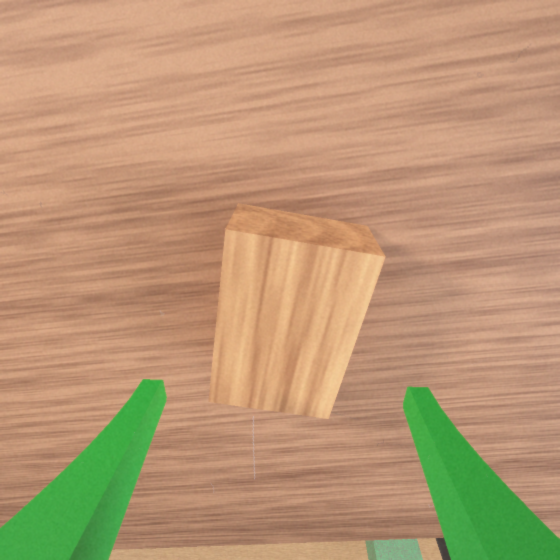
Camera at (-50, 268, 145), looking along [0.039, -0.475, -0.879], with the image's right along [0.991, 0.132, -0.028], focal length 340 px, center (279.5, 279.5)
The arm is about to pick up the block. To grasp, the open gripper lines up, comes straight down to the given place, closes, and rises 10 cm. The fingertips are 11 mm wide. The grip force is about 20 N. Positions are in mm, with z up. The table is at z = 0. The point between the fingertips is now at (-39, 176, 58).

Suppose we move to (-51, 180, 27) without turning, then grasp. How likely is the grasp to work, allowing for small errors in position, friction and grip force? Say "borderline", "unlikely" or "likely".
borderline

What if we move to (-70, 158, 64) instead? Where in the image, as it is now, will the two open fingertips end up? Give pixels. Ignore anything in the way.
(74, 426) and (307, 434)

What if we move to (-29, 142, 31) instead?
(207, 399) and (386, 404)

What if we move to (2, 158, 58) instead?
(272, 434) and (494, 441)

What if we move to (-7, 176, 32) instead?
(259, 351) and (460, 356)
